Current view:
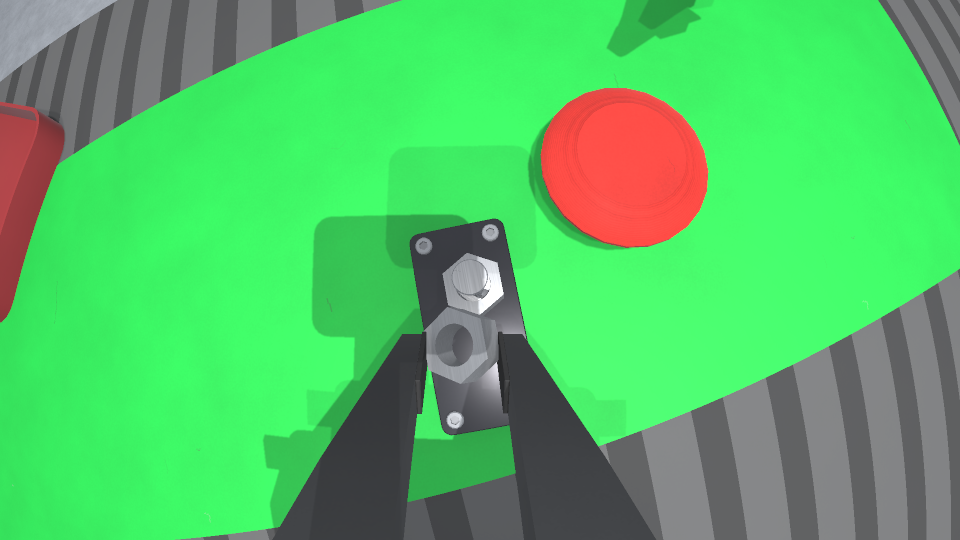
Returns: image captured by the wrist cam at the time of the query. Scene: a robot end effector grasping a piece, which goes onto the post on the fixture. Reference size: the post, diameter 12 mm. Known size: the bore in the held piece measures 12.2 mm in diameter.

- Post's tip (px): (469, 276)
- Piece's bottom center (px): (470, 345)
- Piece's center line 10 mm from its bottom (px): (454, 345)
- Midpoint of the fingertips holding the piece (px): (462, 347)
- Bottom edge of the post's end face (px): (469, 295)
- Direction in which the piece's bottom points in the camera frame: [0.43, 0.13, 0.89]
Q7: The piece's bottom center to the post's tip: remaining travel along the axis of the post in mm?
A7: Hard to tell when looking along the axis: probably 0 to 13 mm. A side view would settle it.
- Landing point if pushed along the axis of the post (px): (471, 345)
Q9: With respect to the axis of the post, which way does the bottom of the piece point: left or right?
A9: Right
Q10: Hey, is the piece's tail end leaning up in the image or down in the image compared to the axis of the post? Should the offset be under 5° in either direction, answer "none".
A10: none
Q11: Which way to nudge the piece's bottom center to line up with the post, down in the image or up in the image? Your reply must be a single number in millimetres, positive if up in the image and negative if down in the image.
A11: 21.5
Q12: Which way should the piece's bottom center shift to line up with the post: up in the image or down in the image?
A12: Up
